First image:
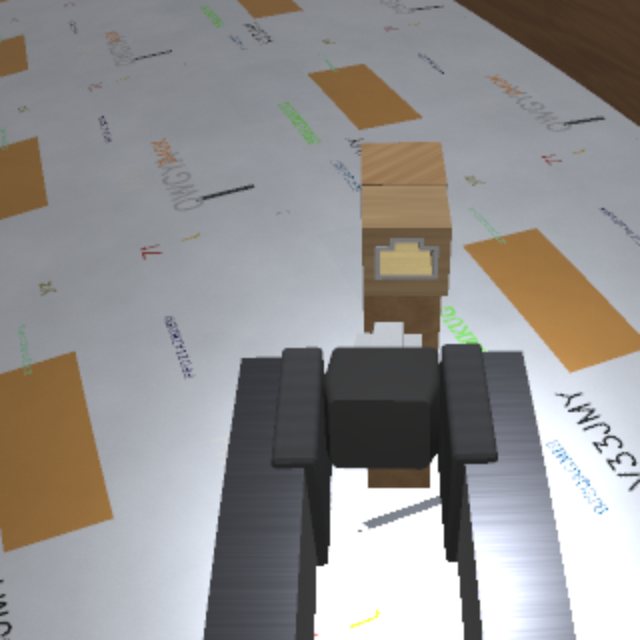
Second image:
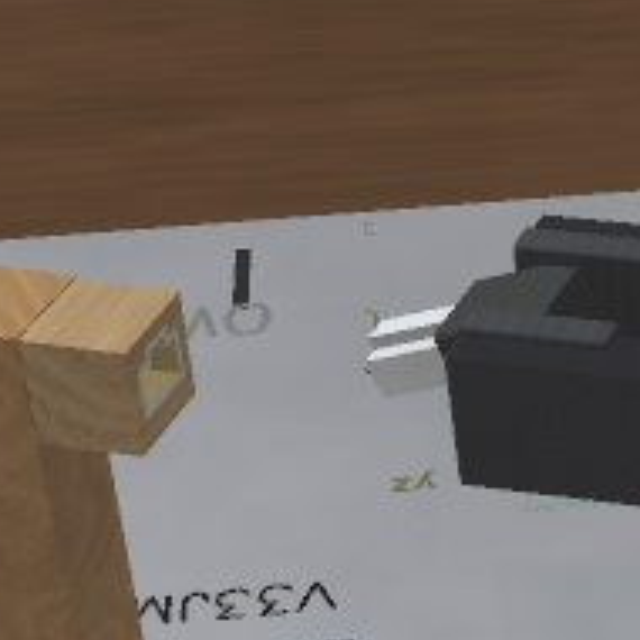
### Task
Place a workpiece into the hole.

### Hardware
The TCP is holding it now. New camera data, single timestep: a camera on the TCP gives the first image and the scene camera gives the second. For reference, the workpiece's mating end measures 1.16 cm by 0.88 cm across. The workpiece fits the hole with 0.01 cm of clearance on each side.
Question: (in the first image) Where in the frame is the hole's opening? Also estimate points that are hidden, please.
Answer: [406, 262]

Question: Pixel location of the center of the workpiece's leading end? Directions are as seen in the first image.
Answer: [389, 350]

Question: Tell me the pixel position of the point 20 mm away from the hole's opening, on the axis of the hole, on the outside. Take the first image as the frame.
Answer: [410, 319]

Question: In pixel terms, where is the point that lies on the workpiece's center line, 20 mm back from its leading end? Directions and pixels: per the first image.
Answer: [384, 395]

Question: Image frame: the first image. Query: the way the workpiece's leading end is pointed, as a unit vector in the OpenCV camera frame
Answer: [0.05, -0.43, 0.90]

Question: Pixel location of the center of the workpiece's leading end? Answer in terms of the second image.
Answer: [389, 359]

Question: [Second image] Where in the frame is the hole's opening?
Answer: [161, 374]

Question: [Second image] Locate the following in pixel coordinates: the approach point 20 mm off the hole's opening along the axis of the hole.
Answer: [278, 389]

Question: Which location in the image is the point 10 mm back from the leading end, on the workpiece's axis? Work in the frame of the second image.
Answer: [443, 348]

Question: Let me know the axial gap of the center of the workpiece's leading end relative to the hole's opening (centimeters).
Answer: 4.18 cm

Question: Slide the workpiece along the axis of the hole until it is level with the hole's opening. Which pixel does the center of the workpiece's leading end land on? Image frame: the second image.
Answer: [137, 328]

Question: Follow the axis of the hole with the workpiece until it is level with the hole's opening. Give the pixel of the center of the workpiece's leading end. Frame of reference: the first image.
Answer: [385, 221]

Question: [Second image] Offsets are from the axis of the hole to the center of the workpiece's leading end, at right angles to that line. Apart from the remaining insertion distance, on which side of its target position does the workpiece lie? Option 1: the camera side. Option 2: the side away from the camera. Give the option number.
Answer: 1

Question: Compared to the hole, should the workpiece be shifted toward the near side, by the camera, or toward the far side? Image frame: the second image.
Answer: Toward the far side, 10.3 mm.

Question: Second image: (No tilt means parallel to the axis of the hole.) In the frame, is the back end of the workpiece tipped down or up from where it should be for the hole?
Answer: up

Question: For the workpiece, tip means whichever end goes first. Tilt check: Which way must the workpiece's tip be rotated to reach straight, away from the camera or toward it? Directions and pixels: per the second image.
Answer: The tip must be rotated 15.4° toward the camera.

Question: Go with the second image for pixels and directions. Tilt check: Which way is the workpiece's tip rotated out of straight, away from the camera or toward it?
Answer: The tip is rotated 15.4° away from the camera.

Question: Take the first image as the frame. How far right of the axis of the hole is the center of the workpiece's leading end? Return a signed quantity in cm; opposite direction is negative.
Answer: -0.43

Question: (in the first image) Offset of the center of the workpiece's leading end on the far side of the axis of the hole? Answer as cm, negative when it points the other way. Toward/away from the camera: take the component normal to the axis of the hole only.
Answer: -1.15

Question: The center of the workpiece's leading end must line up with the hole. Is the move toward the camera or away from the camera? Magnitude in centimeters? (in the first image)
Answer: away, 1.15 cm
